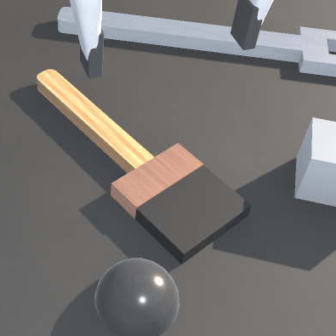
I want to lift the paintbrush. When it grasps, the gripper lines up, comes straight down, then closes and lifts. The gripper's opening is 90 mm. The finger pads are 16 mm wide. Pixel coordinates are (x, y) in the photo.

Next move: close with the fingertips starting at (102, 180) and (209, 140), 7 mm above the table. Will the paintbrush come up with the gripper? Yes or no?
Yes
